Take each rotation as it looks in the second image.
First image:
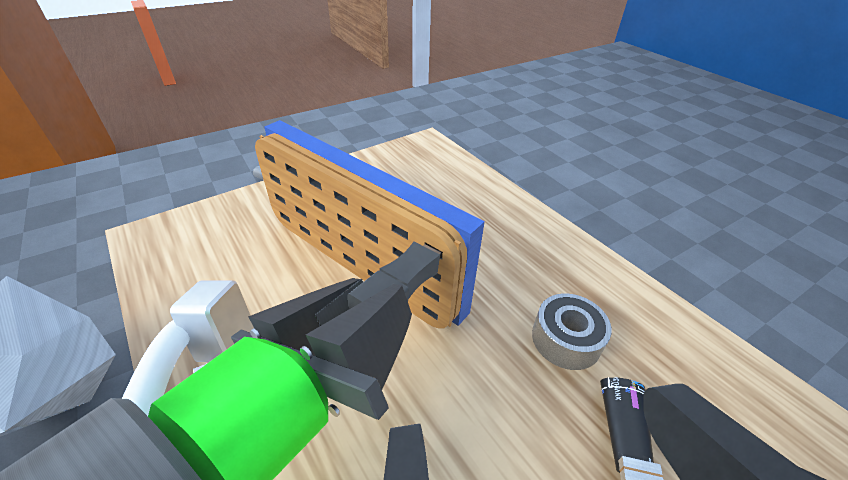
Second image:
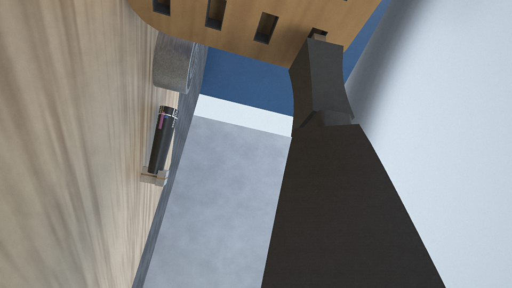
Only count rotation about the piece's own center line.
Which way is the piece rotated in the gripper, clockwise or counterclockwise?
clockwise
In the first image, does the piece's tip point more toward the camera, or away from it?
away
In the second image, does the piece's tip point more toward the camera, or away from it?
away
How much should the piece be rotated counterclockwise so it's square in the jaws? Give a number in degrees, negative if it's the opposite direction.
25
